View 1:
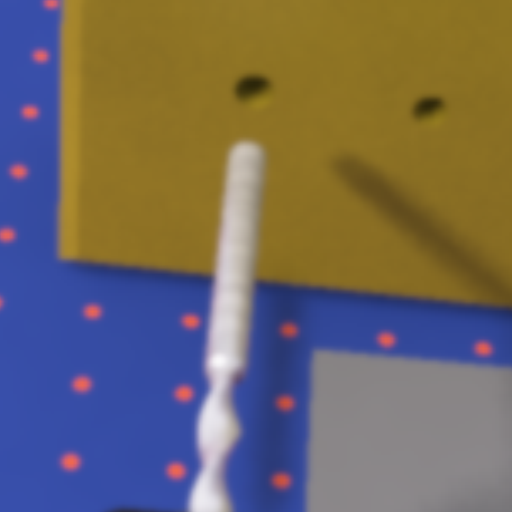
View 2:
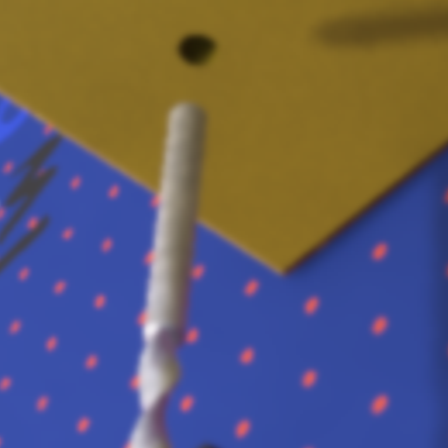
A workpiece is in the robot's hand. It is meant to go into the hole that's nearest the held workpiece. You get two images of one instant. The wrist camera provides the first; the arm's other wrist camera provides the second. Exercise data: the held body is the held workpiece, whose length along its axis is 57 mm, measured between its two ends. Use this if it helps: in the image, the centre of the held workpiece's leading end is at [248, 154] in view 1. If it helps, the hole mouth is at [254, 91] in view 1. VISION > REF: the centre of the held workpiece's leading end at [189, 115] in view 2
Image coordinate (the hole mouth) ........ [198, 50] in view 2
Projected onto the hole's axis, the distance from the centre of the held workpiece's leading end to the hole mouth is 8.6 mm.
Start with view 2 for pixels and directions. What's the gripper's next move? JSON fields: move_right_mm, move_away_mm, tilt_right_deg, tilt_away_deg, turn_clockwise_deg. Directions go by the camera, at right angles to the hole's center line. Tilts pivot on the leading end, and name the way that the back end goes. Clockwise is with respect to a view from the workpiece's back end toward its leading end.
{"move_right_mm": 0.1, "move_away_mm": 0.1, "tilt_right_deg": 0, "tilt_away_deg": 0, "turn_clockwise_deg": 0}
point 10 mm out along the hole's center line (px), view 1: [246, 166]
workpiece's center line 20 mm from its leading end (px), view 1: [230, 321]
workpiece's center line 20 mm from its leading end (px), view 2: [170, 285]
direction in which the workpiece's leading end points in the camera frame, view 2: [0.05, -0.75, 0.66]
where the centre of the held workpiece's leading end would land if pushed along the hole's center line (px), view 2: [197, 49]
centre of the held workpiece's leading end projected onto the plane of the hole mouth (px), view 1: [254, 90]
